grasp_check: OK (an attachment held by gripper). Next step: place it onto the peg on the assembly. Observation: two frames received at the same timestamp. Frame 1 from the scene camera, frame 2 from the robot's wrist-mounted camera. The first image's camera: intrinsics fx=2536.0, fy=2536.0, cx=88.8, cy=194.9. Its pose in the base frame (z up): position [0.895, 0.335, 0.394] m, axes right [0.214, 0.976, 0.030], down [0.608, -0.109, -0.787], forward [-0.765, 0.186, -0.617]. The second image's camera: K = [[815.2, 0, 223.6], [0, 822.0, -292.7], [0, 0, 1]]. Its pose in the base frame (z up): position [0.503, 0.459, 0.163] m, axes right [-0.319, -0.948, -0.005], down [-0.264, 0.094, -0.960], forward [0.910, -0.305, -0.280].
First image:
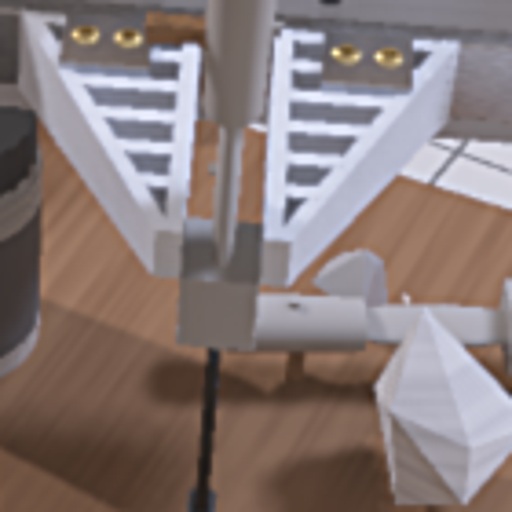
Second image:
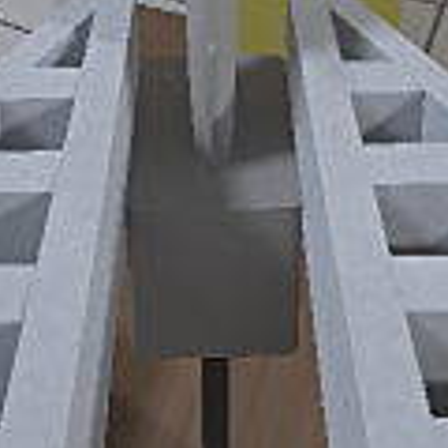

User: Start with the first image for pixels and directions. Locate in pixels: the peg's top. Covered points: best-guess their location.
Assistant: [213, 352]
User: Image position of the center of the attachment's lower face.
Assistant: [216, 318]
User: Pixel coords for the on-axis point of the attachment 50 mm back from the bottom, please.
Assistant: [234, 96]
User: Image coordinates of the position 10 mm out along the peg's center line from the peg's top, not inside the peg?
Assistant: [217, 311]
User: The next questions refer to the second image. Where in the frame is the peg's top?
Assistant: [215, 329]
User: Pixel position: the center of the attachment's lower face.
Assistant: [214, 262]
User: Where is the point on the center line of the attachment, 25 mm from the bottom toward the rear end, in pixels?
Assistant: [212, 35]
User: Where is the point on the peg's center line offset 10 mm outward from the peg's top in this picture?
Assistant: [214, 248]
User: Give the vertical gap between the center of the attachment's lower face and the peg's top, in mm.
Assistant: 8 mm
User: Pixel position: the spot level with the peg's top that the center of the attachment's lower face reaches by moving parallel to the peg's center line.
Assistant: [215, 329]
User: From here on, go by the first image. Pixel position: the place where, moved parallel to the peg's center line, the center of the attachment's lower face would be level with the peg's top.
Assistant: [213, 352]
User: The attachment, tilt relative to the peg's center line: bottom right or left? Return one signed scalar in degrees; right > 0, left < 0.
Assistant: 0.0
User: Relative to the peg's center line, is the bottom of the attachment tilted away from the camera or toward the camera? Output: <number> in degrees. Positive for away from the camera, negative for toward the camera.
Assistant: 0.0
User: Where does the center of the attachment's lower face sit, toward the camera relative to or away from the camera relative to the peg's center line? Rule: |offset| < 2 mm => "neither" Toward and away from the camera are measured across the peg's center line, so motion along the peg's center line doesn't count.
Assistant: neither
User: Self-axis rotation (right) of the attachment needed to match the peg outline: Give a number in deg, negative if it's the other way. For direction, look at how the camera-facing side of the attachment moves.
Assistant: 0.0
